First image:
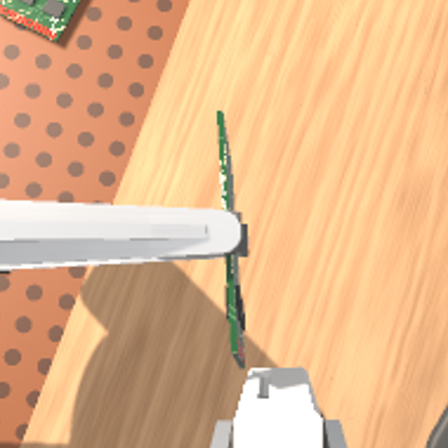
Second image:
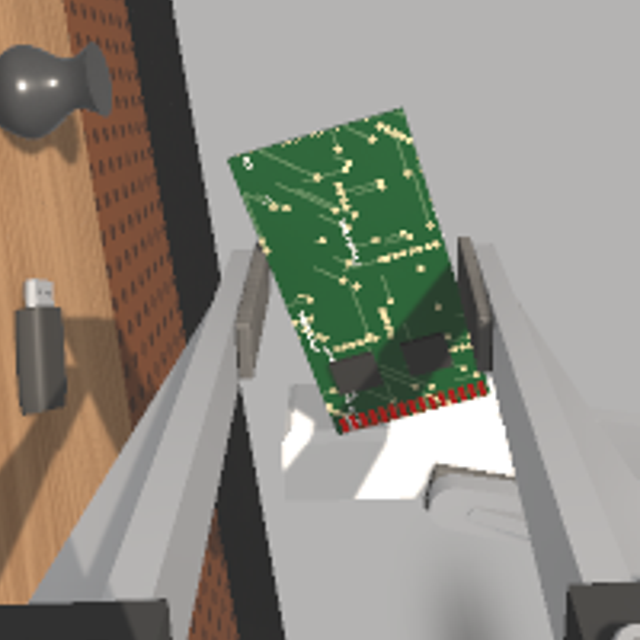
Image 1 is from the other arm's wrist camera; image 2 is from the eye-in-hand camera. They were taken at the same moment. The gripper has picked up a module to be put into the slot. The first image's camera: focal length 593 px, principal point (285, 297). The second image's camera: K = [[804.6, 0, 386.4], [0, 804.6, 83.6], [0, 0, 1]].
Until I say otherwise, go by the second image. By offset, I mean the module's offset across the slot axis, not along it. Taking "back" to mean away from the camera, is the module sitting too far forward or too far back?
too far forward
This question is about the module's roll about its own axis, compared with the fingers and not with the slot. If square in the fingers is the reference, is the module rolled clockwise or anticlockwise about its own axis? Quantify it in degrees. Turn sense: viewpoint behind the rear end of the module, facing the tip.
anticlockwise, 0.5 deg
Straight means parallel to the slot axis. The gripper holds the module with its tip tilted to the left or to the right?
The tip is tilted to the right.
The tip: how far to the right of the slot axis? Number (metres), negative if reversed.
-0.0024
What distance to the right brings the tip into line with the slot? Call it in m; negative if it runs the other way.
0.0024
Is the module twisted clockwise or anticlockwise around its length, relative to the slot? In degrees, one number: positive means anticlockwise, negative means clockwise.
0.5
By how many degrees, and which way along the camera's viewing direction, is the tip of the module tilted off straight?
5.0° away from the camera
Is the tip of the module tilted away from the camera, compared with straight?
Yes
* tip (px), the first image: (238, 361)
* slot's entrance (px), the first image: (264, 385)
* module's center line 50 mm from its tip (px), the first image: (227, 182)
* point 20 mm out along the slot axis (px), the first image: (263, 306)
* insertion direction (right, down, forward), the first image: [0.01, 1.00, 0.05]
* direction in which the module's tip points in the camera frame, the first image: [0.08, 0.97, -0.23]
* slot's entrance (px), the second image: (426, 413)
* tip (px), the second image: (414, 412)
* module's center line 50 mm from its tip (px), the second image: (337, 198)
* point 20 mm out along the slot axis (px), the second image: (426, 329)
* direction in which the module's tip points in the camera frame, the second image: [0.28, 0.90, 0.34]
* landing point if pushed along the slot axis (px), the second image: (414, 436)
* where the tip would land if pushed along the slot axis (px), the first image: (239, 383)
